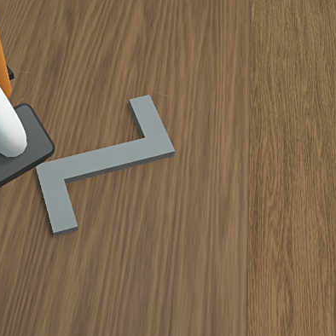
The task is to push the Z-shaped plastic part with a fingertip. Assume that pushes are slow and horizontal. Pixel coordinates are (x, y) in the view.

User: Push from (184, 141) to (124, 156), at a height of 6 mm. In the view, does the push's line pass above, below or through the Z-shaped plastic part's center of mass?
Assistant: Through it

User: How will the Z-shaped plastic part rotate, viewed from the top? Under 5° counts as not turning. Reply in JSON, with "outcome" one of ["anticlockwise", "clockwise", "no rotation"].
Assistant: {"outcome": "no rotation"}
